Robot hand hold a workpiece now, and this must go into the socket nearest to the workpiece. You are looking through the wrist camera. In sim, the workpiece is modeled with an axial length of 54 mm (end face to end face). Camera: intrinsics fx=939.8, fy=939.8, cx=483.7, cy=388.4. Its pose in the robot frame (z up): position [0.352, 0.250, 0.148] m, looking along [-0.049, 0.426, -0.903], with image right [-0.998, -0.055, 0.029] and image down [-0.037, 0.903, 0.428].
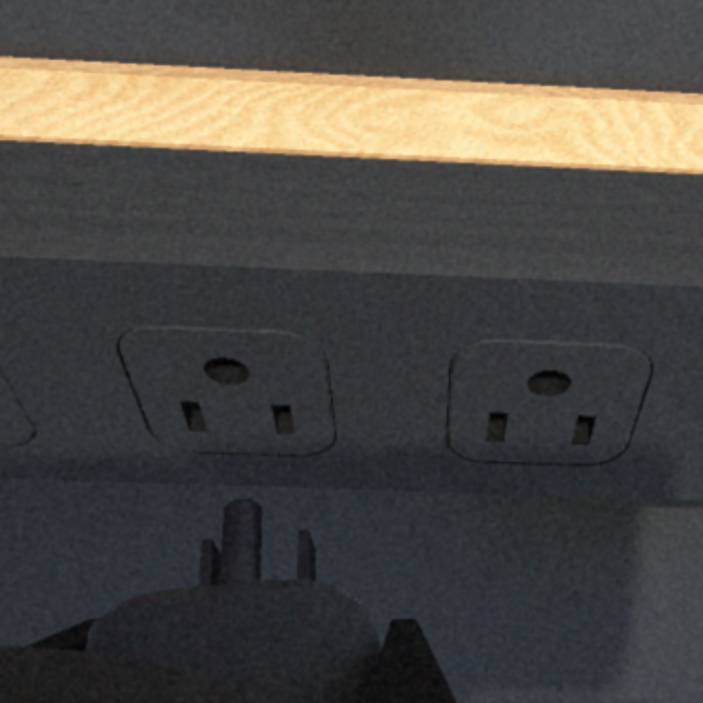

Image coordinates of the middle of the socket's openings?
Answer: [233, 397]
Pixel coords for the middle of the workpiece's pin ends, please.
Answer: [252, 526]
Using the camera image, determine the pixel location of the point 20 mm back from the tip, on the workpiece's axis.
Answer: [247, 677]
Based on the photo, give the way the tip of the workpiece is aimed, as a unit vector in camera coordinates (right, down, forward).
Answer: [-0.11, -0.82, 0.57]
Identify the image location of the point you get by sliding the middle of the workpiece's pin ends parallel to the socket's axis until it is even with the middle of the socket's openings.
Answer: [271, 417]
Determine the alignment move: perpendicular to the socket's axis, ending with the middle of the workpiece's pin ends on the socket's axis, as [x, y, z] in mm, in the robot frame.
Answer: [4.6, -4.0, 2.1]
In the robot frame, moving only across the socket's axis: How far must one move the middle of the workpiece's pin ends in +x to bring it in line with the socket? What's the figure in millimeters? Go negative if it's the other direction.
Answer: 4.6
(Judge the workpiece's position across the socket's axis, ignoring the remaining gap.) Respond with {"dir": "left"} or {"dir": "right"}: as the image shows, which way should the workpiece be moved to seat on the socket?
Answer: {"dir": "left"}
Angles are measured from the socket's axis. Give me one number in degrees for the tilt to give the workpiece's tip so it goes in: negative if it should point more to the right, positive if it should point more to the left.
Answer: -6°
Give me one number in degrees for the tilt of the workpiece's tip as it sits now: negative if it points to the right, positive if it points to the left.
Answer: +6°
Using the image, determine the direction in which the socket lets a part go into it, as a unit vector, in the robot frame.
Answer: [0.00, -0.47, -0.89]
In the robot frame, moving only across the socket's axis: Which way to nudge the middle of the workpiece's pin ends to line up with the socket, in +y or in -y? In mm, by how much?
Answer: -y, 4.0 mm
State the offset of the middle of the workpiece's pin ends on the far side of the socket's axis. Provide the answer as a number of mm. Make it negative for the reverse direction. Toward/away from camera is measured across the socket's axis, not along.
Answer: 3.3
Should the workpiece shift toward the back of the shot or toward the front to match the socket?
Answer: Toward the front
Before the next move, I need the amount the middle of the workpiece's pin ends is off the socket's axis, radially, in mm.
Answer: 6.5 mm
